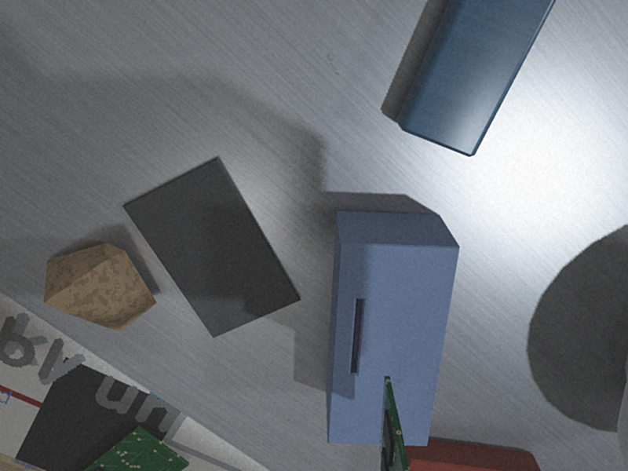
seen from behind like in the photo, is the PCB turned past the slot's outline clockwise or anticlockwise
anticlockwise
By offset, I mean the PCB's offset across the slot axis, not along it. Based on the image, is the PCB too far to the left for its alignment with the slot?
No
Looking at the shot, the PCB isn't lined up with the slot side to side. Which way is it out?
Right
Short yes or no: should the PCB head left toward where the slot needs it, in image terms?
Yes
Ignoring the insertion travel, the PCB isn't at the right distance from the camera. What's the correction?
Bring it closer to the camera.
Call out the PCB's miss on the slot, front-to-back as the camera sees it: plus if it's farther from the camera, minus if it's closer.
+16.5 mm
